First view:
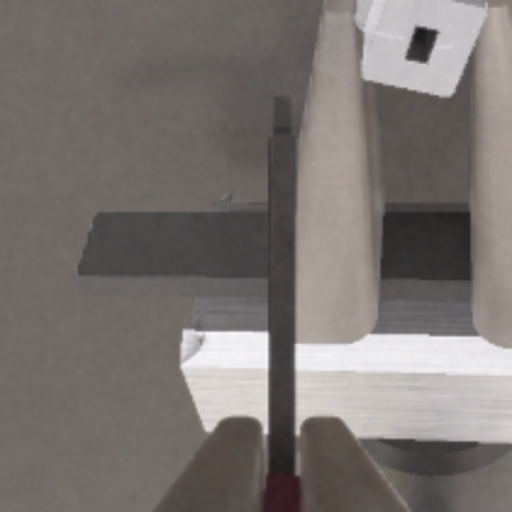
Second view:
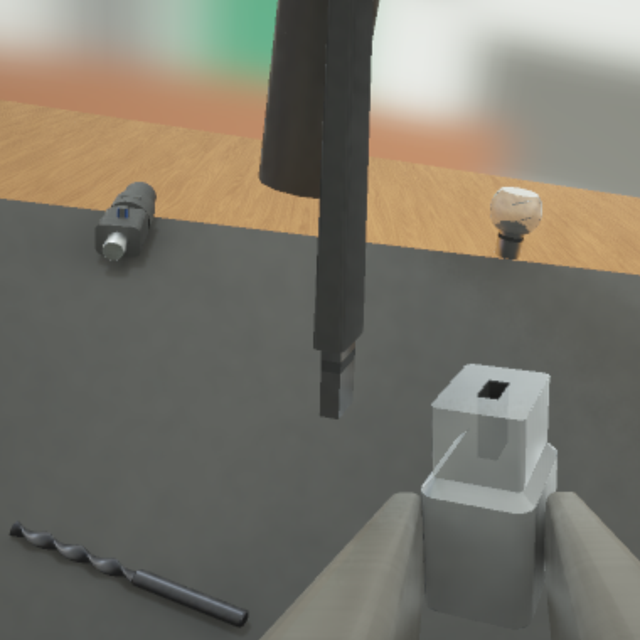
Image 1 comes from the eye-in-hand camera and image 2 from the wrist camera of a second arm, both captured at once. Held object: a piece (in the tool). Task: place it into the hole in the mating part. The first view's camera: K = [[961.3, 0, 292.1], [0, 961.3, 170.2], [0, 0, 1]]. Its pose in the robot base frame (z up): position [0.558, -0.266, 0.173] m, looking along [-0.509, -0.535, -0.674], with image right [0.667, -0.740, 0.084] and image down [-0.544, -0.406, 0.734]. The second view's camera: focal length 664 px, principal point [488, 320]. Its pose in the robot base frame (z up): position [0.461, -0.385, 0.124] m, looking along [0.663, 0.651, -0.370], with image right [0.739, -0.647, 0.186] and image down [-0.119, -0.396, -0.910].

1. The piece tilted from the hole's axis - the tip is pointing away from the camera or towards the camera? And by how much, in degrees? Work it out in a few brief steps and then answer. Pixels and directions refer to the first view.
If it were straight, the piece would be seen about 42° from end-on
It's seen about 42° from end-on
Its back end leans 42 - 42 = 0°
Final answer: 0 degrees
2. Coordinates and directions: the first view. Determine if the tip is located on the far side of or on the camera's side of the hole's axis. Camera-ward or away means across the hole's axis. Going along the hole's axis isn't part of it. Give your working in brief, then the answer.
The first view: tip at [282, 109], hole at [421, 45]
The second view: tip at [336, 409], hole at [493, 389]
Let g be the gap along the axis, d the offset away from the first view's camera, and s the offset to the right in the first view
s ≈ -16.6 mm
In the first view it looks 8.2 mm out along the axis: 0.61 g + 0.78 d + 0.09 s = 8.2
In the second view it looks -2.4 mm out along the axis: 0.91 g - 0.42 d - 0.06 s = -2.4
Solving: g = 1.5 mm, d = 11.3 mm
Final answer: far side
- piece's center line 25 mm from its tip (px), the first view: [281, 261]
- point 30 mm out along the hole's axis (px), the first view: [418, 232]
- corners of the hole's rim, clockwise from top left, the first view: [416, 26], [438, 31], [426, 62], [405, 58]
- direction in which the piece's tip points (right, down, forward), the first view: [-0.01, -0.72, 0.69]
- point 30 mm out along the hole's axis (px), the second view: [494, 146]
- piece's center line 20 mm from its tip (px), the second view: [342, 238]
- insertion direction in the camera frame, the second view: [0.00, 0.95, 0.33]
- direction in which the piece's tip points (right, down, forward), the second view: [-0.11, 0.93, 0.34]
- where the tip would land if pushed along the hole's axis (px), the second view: [337, 420]
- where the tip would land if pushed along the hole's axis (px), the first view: [283, 101]
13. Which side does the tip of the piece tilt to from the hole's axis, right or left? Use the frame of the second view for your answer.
left
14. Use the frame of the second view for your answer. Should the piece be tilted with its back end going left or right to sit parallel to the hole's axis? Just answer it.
left
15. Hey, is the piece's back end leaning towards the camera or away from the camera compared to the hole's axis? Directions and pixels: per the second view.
towards
